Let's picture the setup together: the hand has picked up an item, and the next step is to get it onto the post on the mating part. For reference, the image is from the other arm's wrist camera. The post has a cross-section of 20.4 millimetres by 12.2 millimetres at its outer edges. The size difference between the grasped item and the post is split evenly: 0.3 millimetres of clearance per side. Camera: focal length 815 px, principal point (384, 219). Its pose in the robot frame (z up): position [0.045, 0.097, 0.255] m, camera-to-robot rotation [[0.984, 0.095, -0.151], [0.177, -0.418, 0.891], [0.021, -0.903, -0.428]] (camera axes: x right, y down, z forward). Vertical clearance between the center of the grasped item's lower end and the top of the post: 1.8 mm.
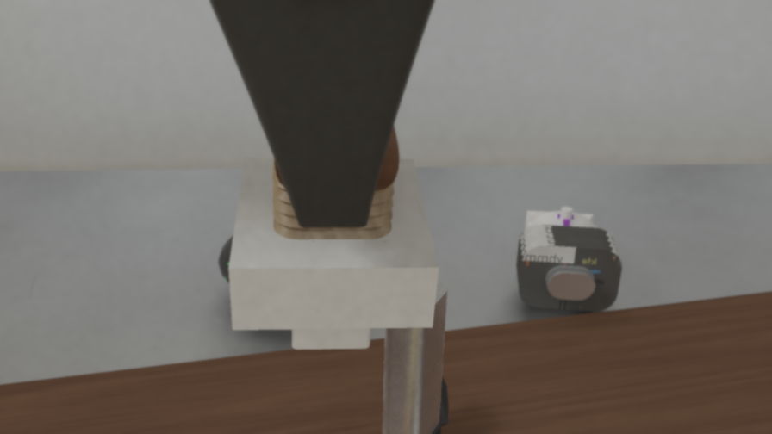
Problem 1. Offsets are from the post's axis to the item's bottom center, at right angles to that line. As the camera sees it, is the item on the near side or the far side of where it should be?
the near side
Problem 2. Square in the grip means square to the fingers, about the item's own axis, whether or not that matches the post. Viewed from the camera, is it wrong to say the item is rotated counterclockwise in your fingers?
No
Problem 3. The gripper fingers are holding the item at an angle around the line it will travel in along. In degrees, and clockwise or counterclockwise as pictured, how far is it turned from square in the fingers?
4 degrees, counterclockwise
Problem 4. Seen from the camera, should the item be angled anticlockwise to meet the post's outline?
No
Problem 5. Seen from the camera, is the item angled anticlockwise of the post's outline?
Yes
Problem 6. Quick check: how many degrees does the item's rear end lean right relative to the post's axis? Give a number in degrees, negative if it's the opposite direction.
+2
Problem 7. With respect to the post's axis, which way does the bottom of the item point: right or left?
left
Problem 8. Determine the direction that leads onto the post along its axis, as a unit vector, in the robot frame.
[0.00, 0.00, -1.00]
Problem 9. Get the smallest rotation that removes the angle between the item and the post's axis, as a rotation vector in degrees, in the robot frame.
[-6, -3, 0]
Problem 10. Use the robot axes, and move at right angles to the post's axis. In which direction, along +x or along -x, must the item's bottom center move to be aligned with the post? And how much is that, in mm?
+x, 20.1 mm
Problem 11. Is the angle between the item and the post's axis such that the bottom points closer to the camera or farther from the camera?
farther
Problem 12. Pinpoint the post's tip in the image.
(417, 295)
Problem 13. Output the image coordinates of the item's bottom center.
(329, 314)
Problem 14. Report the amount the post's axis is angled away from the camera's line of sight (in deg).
59 degrees
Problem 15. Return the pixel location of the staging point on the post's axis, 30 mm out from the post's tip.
(421, 194)
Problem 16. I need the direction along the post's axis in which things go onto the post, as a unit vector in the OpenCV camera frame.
[-0.02, 0.90, 0.43]
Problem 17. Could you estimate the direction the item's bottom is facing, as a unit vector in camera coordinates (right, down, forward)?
[-0.05, 0.85, 0.53]
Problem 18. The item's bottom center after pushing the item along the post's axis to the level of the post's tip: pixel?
(329, 320)
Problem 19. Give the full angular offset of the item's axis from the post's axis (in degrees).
7 degrees
